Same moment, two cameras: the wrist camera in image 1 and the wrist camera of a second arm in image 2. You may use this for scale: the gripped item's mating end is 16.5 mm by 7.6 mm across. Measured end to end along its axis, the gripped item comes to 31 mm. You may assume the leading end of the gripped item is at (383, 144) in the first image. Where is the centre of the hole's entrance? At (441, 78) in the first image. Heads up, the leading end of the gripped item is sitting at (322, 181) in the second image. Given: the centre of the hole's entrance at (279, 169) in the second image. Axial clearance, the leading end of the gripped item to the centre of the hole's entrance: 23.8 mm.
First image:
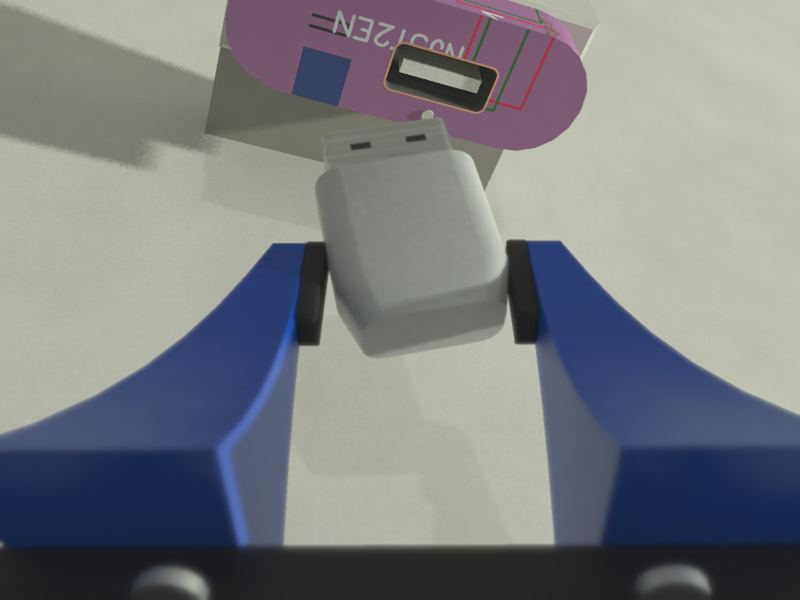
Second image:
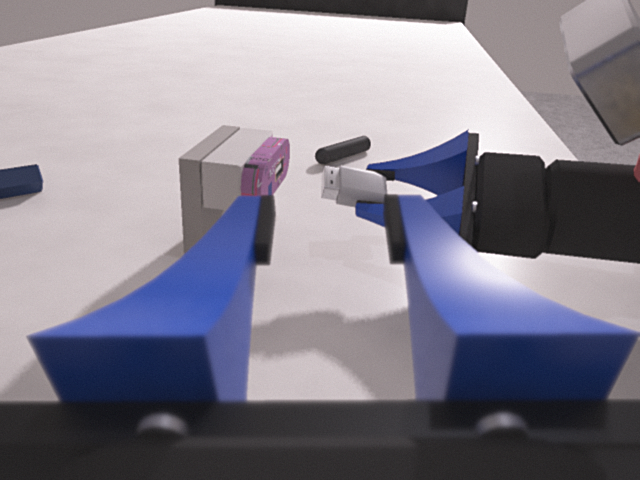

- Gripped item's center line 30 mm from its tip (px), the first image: (433, 326)
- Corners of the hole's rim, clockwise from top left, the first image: (398, 41), (499, 70), (481, 113), (383, 86)
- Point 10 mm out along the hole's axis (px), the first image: (446, 110)
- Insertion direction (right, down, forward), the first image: [-0.04, -0.68, 0.73]
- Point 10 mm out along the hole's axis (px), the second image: (299, 171)
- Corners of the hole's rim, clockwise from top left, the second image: (283, 156), (283, 171), (275, 182), (275, 167)
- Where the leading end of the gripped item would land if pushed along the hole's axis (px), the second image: (274, 176)
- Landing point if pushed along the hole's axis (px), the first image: (379, 62)
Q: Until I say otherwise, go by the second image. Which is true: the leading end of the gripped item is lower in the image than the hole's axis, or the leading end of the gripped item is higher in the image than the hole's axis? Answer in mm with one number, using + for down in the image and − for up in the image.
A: 3.6
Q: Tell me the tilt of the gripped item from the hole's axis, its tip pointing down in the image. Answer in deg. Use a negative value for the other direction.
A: -4.2
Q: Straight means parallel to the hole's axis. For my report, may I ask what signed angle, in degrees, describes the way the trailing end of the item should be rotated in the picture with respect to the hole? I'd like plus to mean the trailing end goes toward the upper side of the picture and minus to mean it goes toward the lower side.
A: +4.2°
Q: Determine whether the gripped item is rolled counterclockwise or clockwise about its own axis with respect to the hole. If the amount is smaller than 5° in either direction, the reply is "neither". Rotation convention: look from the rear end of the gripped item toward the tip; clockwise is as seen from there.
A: Counterclockwise
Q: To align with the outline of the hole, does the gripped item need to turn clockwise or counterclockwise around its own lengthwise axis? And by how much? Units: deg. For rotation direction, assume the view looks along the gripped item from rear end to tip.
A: Clockwise, 18.8°
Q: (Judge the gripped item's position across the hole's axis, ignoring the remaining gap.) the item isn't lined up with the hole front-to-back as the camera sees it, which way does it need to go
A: back, away from the camera
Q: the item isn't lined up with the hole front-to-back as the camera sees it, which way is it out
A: forward, toward the camera
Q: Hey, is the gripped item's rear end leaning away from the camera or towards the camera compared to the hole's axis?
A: Away
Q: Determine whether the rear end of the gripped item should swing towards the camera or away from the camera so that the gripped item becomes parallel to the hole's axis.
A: Towards
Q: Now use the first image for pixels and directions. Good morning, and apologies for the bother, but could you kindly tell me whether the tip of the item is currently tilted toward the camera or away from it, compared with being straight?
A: Toward
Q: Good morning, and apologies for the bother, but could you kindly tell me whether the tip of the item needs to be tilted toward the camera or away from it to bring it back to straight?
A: Away
